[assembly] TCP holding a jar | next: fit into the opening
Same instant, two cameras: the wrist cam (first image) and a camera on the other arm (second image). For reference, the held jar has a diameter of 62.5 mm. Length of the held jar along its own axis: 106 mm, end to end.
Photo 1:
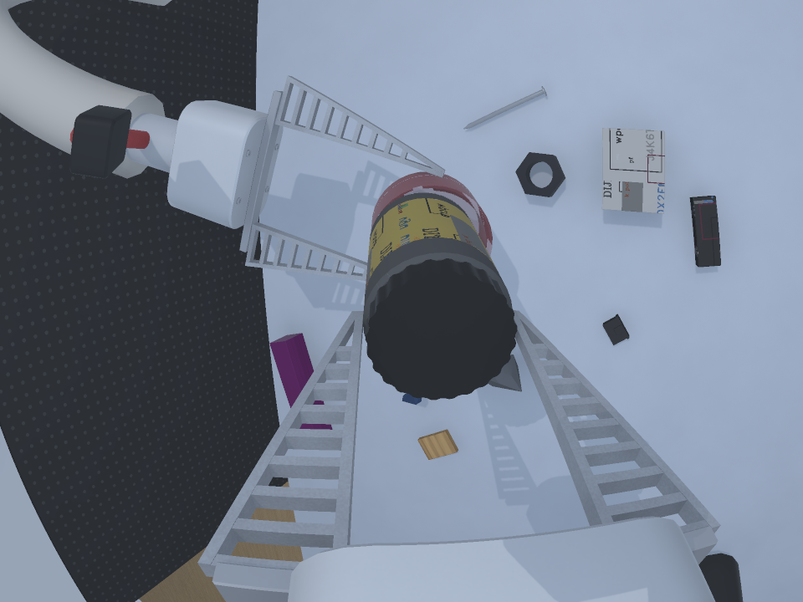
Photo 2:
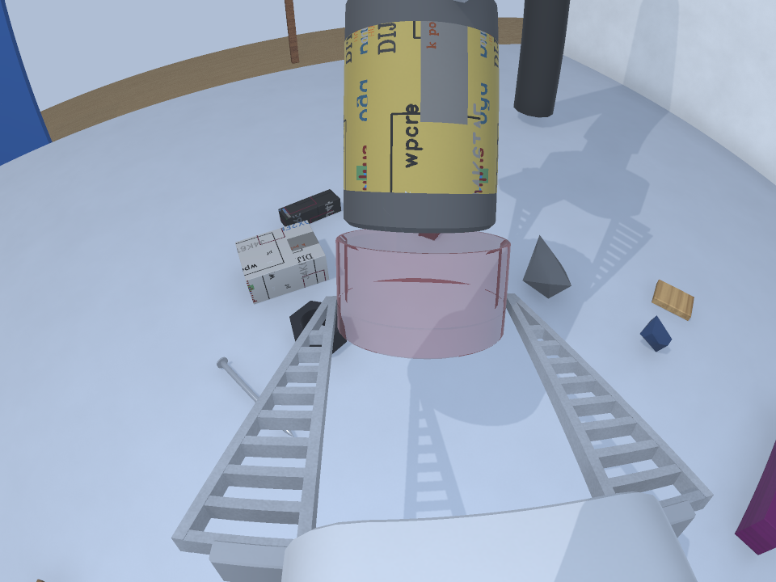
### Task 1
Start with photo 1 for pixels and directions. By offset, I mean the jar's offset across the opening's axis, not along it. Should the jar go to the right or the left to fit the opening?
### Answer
It should go to the right.
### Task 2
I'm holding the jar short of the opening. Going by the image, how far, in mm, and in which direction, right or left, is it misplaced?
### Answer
5 mm, left
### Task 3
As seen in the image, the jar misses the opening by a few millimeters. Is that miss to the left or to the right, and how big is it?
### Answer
To the left, 5 mm
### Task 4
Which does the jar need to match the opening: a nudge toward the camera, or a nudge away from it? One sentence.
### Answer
It needs a nudge away from the camera.
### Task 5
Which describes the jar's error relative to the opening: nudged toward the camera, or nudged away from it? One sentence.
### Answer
It's nudged toward the camera.
